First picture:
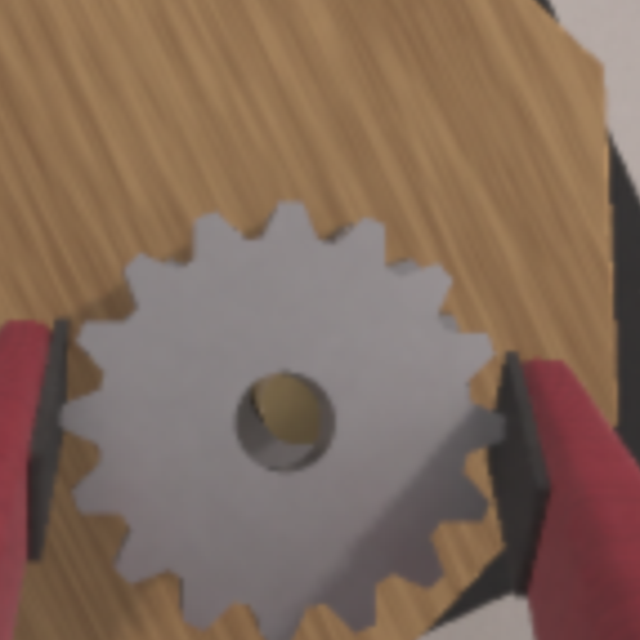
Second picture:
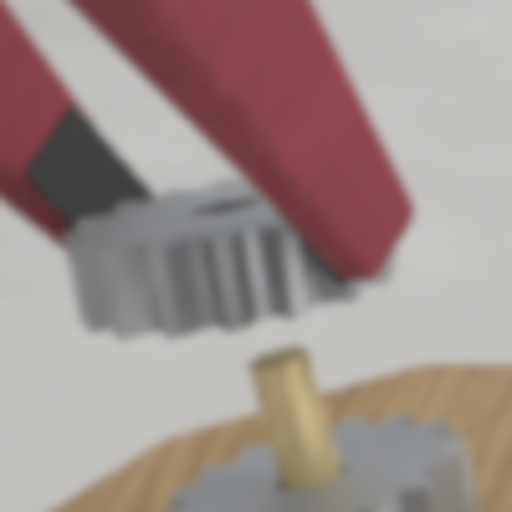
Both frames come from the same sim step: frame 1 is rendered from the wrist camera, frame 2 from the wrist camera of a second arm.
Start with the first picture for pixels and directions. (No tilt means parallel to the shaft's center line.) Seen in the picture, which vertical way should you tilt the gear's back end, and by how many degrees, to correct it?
Down, 5°
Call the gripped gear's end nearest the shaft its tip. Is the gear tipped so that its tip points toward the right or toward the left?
Its tip points toward the left.
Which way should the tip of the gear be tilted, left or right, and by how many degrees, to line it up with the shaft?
Right, 3 degrees
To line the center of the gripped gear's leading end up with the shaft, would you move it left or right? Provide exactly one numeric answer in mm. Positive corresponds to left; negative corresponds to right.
-3
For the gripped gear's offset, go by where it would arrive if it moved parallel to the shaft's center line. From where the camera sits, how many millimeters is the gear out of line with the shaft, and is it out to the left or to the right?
3 mm, to the left
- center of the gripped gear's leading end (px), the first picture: (273, 420)
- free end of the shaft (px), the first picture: (300, 406)
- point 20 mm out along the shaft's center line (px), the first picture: (314, 426)
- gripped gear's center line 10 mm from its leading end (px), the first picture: (283, 422)
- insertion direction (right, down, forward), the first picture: [-0.02, -0.06, 1.00]
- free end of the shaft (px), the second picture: (277, 357)
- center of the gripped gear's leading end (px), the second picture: (239, 293)
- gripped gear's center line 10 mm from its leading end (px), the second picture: (225, 218)
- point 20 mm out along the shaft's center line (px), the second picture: (237, 213)
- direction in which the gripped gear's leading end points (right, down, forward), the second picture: [0.17, 0.92, 0.35]
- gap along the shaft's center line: 9 mm
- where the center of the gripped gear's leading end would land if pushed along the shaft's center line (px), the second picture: (257, 359)
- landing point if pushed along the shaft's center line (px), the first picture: (269, 411)
